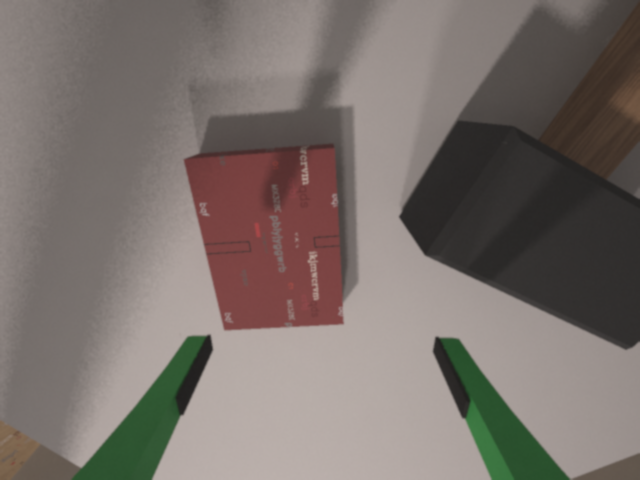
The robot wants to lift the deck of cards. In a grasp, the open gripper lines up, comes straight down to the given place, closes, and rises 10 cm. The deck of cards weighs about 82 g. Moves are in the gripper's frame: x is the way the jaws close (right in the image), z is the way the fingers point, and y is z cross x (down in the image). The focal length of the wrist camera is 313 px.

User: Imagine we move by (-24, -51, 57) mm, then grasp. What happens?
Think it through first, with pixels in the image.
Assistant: Open fingertips: (187, 170) and (358, 171)
Their height above the table: 5 mm
Way in: clear.
The fingers overlap it by 13 mm from their tips.
Width at the pads: 63 mm
Once gripped, the pads press on it head-on.
Weight: about 82 g
Center of mass: (275, 243), 35 mm horizontally from the middle of where it's gripped
The pads can hold that.
Answer: It's held firmly, and lifts cleanly.

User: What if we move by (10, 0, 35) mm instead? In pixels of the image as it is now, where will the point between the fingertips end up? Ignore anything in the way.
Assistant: (343, 291)

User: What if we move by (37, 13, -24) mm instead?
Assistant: (441, 432)
